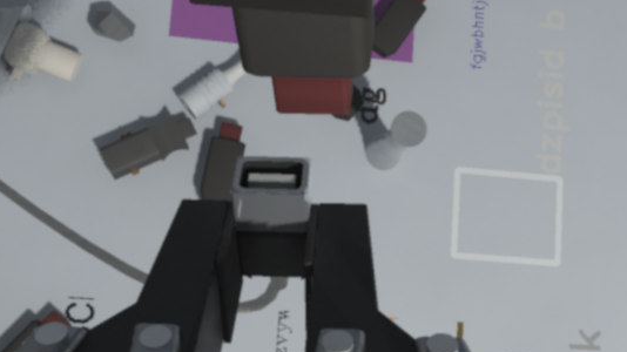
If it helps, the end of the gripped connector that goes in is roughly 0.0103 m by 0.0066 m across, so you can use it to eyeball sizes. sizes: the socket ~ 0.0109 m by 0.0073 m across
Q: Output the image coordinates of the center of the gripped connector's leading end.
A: (315, 100)
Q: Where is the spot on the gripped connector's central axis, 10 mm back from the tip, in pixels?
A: (309, 41)
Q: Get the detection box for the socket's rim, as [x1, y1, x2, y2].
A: [238, 160, 303, 189]
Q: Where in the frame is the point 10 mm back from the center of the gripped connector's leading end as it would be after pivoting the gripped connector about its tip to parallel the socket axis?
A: (313, 40)
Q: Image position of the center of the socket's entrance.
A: (271, 174)
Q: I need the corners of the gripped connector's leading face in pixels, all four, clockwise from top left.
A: (282, 85), (353, 86), (349, 116), (275, 114)
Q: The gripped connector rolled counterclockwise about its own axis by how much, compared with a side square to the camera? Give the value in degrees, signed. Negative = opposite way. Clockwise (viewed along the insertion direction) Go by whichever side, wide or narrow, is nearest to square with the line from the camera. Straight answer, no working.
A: -11
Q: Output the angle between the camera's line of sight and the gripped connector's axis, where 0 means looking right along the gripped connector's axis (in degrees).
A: 51
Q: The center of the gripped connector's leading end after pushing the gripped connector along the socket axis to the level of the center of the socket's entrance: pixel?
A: (318, 238)
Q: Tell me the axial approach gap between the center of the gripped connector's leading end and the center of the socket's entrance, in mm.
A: 29
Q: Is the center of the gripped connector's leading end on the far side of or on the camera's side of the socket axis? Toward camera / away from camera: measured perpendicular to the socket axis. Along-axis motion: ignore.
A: camera's side
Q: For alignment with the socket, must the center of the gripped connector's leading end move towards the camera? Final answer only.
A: no
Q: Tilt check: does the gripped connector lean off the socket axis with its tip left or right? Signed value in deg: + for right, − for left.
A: 4
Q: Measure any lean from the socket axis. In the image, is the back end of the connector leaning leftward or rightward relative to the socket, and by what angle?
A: Leftward, 4°
